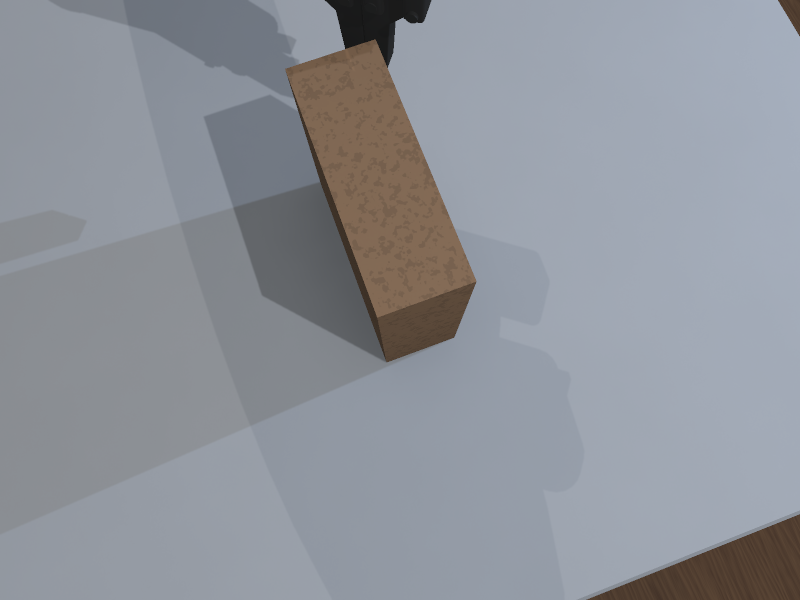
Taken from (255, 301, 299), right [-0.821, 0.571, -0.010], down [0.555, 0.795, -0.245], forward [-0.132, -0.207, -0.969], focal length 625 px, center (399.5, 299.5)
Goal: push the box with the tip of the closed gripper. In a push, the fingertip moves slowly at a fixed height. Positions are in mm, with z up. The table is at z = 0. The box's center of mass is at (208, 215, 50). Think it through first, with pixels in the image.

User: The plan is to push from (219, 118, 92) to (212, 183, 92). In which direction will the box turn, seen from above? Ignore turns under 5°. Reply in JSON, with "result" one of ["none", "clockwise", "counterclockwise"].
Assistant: Center of mass: (381, 222)
Path: (211, 5) to (318, 120)
Looking along the push, its line passes 1 mm right of the center of mass.
That leaves almost no lever to turn it.
Answer: {"result": "none"}
